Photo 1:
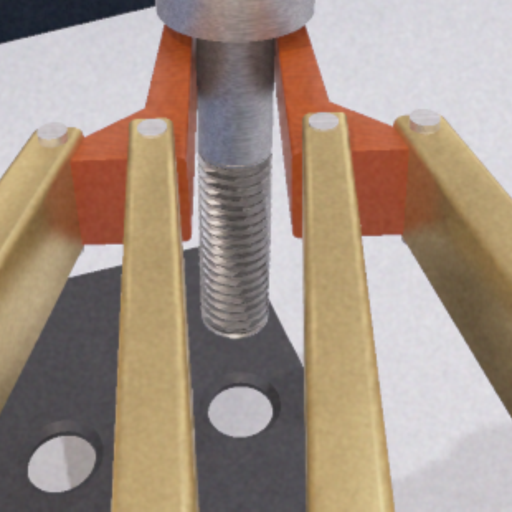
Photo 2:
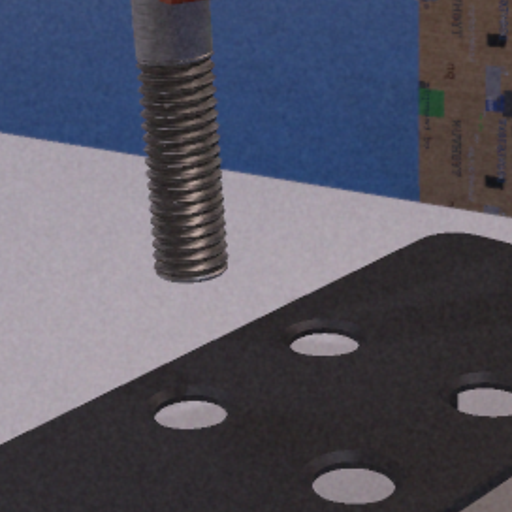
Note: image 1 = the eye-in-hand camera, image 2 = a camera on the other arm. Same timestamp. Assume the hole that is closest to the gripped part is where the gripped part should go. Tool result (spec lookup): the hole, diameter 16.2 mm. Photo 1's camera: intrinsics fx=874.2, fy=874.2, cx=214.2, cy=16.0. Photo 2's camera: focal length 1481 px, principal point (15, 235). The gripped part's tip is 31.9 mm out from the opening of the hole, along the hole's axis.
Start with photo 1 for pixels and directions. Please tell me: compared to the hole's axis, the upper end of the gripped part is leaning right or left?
Right

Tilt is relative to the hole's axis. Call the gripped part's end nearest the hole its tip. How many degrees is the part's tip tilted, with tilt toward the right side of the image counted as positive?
-2°

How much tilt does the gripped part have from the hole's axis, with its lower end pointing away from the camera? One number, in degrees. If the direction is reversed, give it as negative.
0

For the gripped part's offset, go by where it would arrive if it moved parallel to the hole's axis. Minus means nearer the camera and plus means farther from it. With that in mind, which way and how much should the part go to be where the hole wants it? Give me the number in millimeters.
+2.3 mm

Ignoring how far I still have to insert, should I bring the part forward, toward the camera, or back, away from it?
I should bring it back.
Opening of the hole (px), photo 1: (240, 404)
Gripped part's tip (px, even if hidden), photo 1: (234, 315)
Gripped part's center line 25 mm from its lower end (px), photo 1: (234, 228)
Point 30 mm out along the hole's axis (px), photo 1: (236, 313)
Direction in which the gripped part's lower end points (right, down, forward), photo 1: [0.01, 0.90, 0.43]
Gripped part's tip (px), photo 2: (191, 270)
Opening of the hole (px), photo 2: (190, 406)
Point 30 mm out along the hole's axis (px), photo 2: (181, 280)
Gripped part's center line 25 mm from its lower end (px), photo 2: (182, 157)
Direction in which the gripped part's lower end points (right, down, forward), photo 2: [0.11, 0.94, 0.33]
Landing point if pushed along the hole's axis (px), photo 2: (200, 404)
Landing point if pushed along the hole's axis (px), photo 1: (239, 412)

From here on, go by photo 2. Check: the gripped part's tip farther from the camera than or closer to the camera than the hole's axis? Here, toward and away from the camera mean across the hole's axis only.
Farther

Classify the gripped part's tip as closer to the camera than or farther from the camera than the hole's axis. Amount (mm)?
0.8 mm farther
